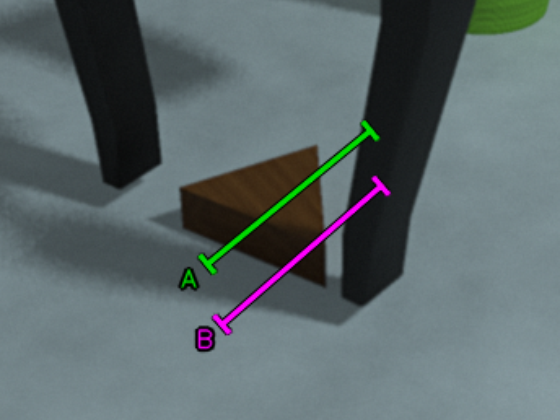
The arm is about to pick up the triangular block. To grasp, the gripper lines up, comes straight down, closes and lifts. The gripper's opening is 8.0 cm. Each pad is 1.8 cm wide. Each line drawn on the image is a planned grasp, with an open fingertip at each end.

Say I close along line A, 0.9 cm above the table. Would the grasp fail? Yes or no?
No
